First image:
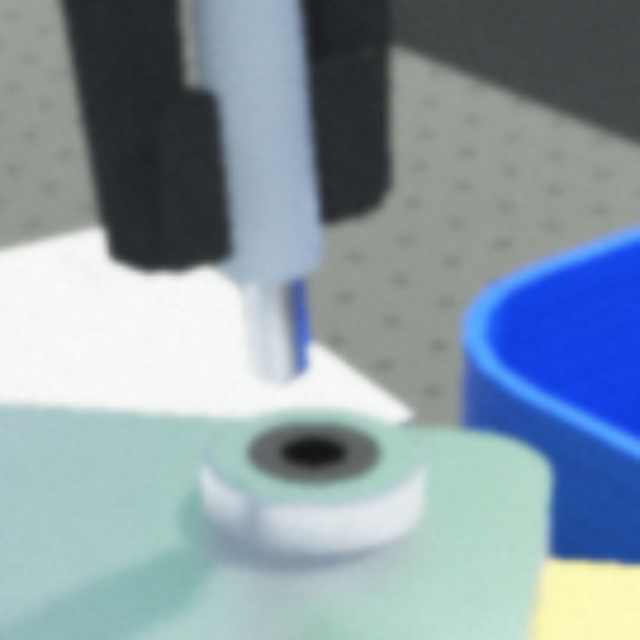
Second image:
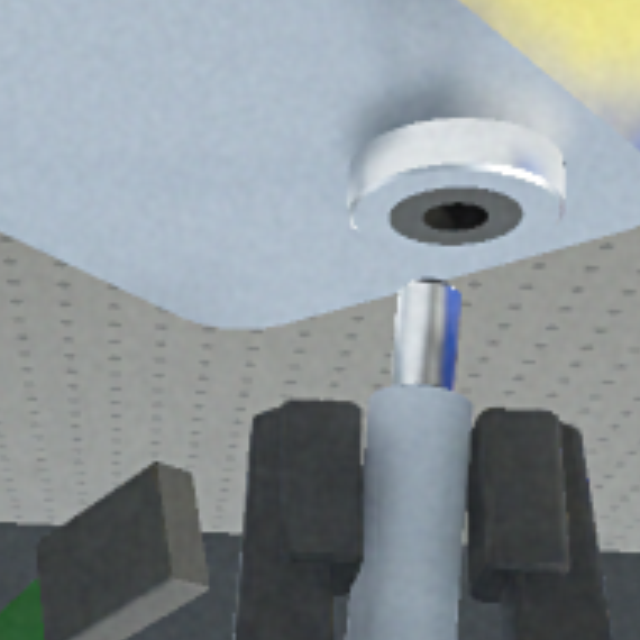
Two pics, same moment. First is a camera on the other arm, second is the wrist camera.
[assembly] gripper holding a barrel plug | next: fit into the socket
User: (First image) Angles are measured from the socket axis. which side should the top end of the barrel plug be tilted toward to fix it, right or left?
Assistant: right
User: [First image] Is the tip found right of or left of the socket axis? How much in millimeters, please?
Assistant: 2.9 mm left
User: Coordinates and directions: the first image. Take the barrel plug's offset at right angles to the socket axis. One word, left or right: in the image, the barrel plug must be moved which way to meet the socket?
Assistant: right
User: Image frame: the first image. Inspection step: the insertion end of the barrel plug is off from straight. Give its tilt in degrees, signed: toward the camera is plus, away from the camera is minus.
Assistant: -2°
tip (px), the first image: (280, 376)
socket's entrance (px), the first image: (313, 452)
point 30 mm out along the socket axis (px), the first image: (317, 128)
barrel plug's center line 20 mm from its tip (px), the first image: (259, 162)
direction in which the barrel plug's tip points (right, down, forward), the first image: [0.12, 0.84, 0.53]
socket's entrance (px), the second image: (455, 217)
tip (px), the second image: (431, 287)
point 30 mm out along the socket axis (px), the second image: (460, 542)
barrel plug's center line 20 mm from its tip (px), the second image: (412, 505)
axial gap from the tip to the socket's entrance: 7.7 mm
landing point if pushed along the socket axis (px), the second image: (430, 208)
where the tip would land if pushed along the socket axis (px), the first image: (280, 455)
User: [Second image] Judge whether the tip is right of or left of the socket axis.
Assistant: left
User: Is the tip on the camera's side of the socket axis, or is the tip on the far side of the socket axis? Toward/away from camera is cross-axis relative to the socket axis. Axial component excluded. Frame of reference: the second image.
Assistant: camera's side
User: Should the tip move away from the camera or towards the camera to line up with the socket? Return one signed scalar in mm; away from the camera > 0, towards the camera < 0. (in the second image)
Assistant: 1.9
